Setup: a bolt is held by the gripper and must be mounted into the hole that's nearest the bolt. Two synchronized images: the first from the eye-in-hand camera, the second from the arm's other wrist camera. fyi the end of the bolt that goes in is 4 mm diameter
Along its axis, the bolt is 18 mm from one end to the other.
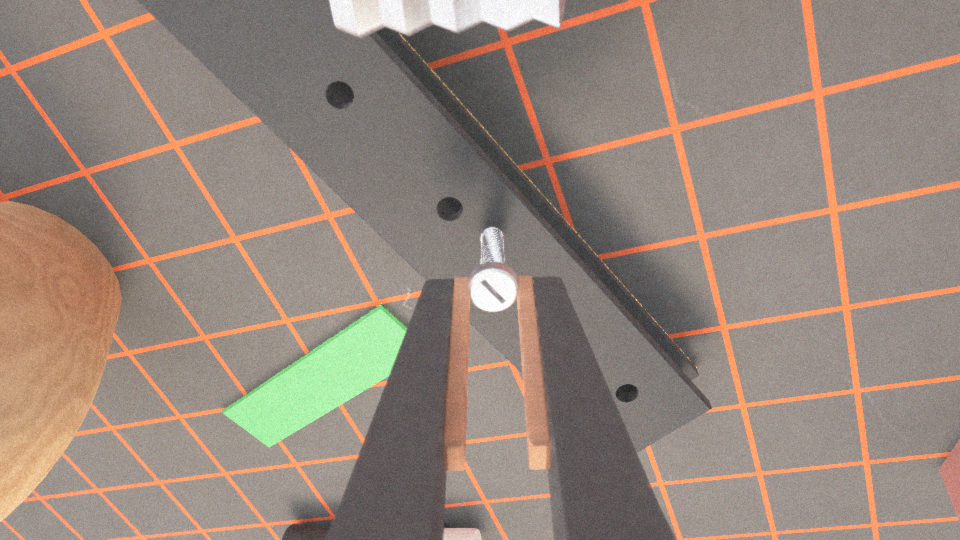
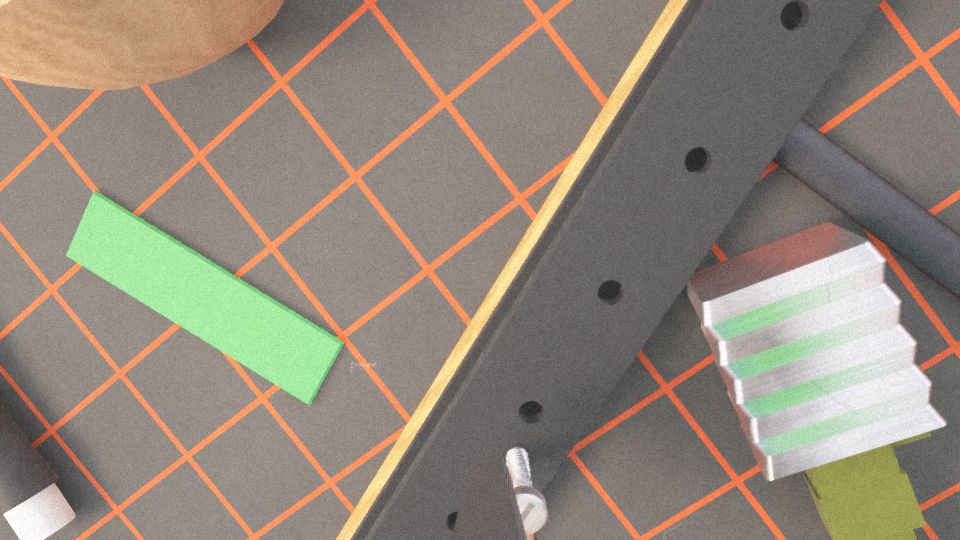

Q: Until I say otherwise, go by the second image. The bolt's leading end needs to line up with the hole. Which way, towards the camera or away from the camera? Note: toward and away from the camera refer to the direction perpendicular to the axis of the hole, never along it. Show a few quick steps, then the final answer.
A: The second image: tip at x=516, y=456, hole at x=531, y=412
The first image: tip at x=492, y=236, hole at x=449, y=209
Let g be the gap along the axis, d the offset away from the second image's camera, and s the offset to the right in the second image
s ≈ -3.6 mm
In the second image it looks 7.3 mm out along the axis: 0.46 g + 0.89 d + 0.02 s = 7.3
In the first image it looks 7.7 mm across the axis (right is positive): 1.0 d + 0.09 s = 7.7
Solving: g = 0.5 mm, d = 8.0 mm
Final answer: Towards

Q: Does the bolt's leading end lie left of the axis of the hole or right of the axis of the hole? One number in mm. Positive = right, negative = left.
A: -3.6
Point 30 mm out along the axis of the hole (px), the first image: x=441, y=302
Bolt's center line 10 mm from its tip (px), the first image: x=492, y=265
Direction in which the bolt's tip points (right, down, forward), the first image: [0.00, -0.49, 0.87]
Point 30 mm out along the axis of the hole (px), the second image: x=547, y=511
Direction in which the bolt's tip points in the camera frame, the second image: [-0.01, -0.28, 0.96]
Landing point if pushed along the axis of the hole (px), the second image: x=516, y=455
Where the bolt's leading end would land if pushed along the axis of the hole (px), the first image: x=492, y=235

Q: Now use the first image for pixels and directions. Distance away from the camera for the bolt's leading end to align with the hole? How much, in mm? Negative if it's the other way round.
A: -4.8

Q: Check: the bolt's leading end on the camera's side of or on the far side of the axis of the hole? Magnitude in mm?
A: 4.8 mm to the far side
